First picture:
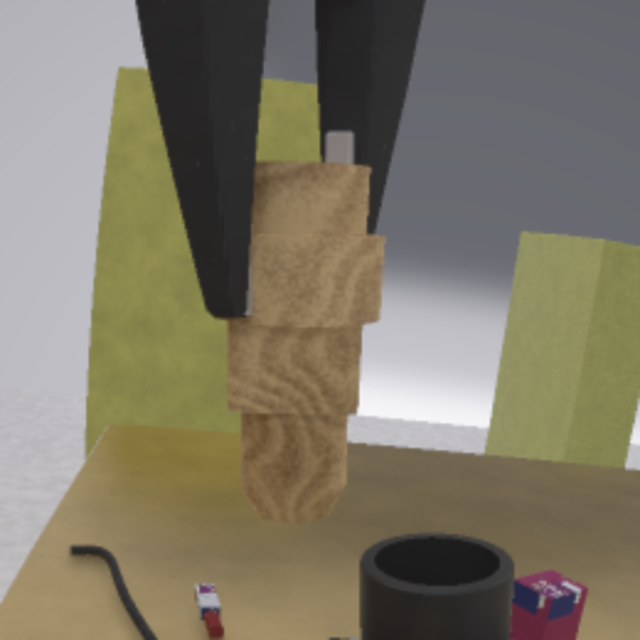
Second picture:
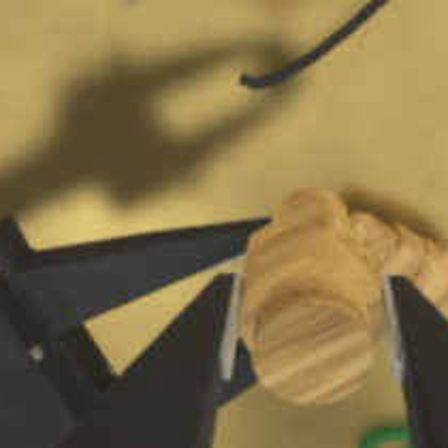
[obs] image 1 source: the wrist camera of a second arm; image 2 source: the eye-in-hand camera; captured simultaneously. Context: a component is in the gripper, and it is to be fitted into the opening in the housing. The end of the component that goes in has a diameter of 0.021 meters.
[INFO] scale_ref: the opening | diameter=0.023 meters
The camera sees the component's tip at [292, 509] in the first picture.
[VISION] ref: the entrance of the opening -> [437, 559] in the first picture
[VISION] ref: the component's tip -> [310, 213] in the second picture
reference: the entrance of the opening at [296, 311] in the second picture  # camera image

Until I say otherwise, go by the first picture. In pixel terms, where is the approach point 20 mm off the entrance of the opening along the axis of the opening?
[440, 453]
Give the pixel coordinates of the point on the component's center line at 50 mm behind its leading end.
[299, 259]
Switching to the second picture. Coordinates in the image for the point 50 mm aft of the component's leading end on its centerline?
[311, 310]
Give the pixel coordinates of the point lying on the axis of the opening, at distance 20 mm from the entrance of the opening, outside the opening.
[295, 347]
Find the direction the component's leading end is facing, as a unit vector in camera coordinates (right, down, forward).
[0.01, -0.37, 0.93]
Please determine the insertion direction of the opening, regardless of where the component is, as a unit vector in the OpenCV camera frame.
[0.01, -0.33, 0.94]
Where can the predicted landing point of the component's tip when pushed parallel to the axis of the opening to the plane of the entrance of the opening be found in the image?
[310, 210]
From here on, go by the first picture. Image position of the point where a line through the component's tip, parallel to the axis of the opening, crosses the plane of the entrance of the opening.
[293, 522]
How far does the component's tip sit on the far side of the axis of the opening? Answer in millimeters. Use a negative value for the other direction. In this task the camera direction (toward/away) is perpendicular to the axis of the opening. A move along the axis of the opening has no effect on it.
+20.0
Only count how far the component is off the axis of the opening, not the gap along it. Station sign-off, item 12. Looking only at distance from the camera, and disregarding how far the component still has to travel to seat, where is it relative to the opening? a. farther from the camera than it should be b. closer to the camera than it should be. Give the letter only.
a
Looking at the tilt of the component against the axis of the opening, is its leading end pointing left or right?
Left
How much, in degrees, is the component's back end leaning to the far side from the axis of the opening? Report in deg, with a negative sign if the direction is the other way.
-1.0
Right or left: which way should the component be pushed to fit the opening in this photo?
It should be pushed to the right.
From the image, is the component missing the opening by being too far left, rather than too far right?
Yes
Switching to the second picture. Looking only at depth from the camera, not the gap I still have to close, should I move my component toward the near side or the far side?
Toward the far side.
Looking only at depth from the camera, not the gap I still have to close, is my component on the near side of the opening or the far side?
It's on the near side.
